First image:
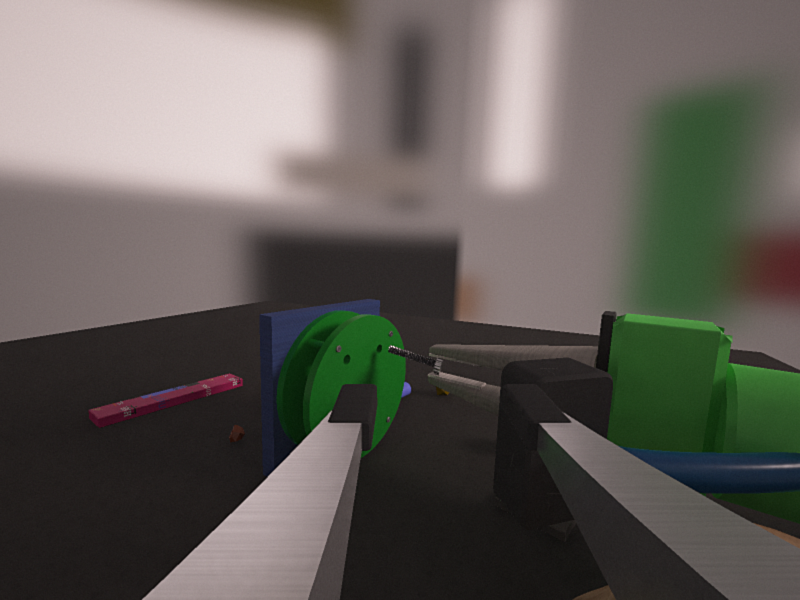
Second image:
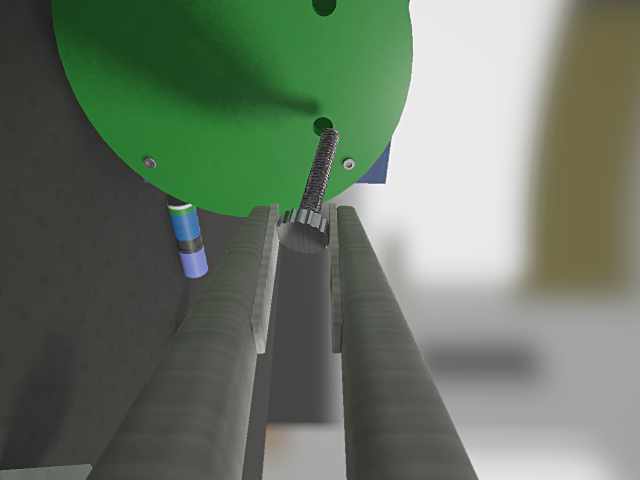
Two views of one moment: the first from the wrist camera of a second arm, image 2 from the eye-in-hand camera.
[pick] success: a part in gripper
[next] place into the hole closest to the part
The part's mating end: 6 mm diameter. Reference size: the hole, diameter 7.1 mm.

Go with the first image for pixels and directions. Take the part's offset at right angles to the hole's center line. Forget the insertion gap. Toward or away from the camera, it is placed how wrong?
Too much toward the camera

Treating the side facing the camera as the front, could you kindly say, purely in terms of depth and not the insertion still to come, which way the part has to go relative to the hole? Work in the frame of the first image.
Toward the back

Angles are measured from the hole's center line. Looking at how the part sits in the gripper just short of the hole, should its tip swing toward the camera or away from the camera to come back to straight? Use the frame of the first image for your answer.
Its tip should swing 19.2° away from the camera.

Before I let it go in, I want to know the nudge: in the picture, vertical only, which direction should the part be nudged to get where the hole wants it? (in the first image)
Down

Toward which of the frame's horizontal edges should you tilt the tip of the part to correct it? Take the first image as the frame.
Toward the bottom edge

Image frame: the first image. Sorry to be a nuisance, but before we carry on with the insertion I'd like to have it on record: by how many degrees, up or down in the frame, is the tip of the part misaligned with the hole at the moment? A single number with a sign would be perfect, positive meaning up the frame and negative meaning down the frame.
+5.6°

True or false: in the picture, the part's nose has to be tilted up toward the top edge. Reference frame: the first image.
False
